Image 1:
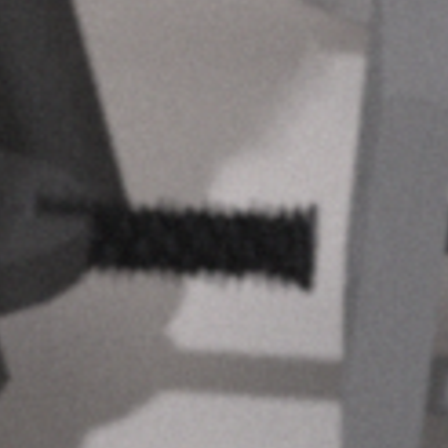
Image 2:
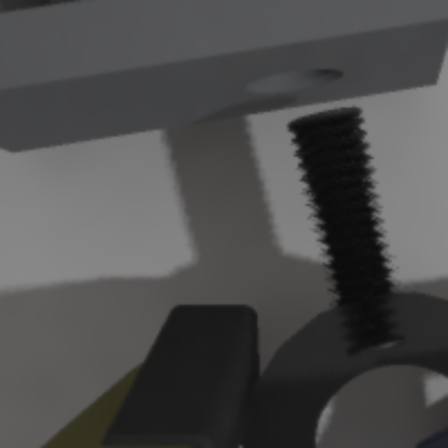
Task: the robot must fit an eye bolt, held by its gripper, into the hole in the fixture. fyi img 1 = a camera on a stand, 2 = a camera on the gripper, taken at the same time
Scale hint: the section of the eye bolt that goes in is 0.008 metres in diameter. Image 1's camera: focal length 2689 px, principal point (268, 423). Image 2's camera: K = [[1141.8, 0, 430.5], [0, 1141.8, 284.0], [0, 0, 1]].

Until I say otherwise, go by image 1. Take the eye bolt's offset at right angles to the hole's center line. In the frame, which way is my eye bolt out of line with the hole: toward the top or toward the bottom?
bottom
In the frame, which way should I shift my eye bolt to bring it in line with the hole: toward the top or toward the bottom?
top
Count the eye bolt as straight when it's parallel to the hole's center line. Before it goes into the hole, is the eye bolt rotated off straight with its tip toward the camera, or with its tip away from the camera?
It's rotated with its tip away from the camera.
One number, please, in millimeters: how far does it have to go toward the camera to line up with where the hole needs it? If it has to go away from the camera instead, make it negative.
-1.6 mm
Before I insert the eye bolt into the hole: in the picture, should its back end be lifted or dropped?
Lifted
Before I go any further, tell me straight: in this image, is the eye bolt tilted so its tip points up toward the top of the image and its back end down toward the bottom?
Yes
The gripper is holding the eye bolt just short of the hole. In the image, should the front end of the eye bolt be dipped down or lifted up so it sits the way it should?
down
